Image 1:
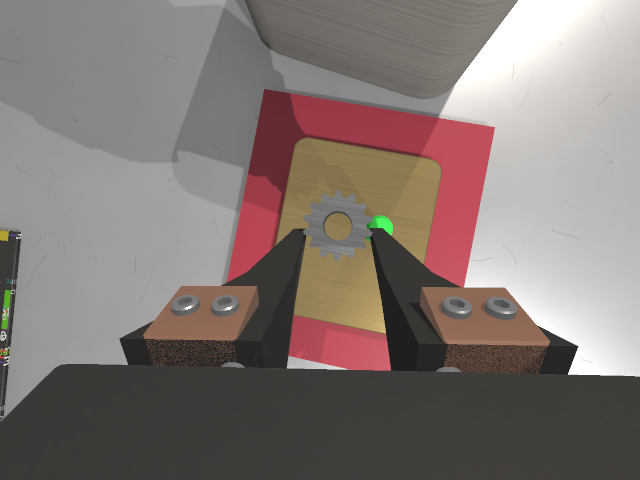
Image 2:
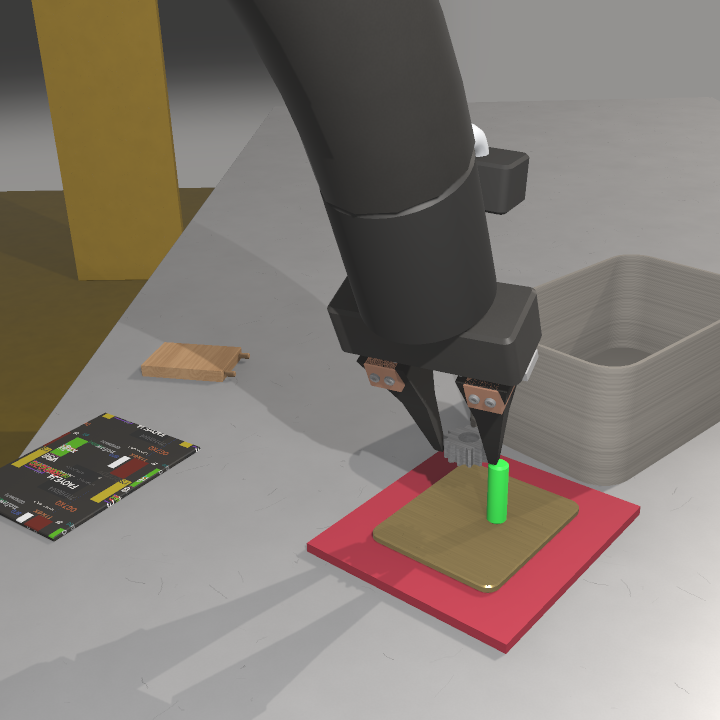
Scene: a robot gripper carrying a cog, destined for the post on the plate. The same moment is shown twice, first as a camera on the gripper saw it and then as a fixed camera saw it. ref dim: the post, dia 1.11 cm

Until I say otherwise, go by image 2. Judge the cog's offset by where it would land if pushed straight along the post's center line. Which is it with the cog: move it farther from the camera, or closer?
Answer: Move it closer to the camera, 7 mm.
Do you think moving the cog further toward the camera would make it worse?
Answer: No
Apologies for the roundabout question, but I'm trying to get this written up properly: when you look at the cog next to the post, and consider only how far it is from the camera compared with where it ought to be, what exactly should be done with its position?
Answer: Move it closer to the camera
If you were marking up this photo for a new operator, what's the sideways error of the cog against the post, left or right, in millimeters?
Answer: Left, 16 mm
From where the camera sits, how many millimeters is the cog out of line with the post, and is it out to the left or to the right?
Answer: 16 mm, to the left
